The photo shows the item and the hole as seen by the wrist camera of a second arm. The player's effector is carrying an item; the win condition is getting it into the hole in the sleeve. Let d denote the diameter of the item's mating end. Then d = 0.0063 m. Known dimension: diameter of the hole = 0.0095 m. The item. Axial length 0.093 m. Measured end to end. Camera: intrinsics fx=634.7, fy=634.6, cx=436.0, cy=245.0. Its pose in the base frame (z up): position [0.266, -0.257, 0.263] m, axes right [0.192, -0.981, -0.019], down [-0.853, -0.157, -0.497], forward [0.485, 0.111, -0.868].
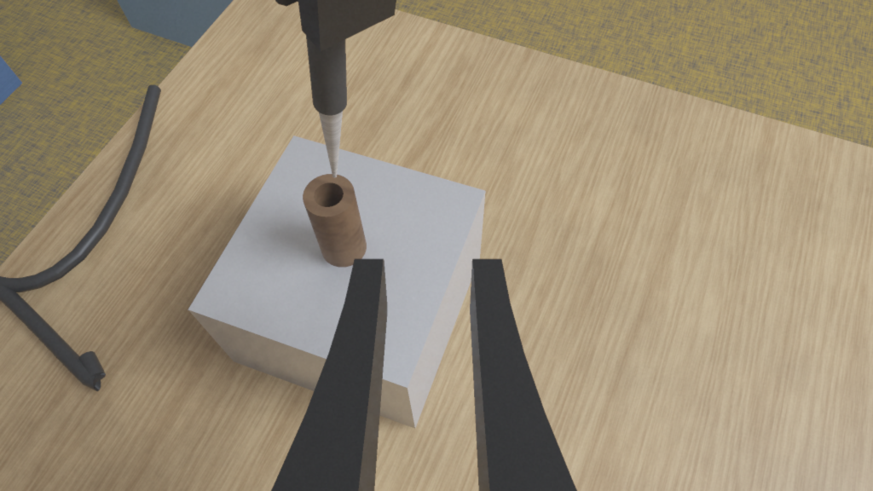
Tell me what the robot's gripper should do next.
Swing the item's upper end 6° to the left and 5° further from the camera, pivoting on its tip. Shift the item 3.3 mm to the left and 8.8 mm further from the camera. Then slide it straight in.
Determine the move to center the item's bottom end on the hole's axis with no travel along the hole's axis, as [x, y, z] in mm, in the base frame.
[6.2, 7.1, 0.0]
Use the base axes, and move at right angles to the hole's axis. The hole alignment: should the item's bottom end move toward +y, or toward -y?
+y
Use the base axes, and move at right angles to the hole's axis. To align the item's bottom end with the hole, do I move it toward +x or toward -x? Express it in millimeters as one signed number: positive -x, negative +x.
-6.2
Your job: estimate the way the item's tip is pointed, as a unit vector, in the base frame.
[0.03, 0.14, -0.99]
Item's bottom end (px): (334, 175)
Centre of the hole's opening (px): (328, 194)
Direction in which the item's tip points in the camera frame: [-0.11, 0.44, 0.89]
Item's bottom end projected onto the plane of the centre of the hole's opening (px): (344, 214)
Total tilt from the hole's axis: 8°
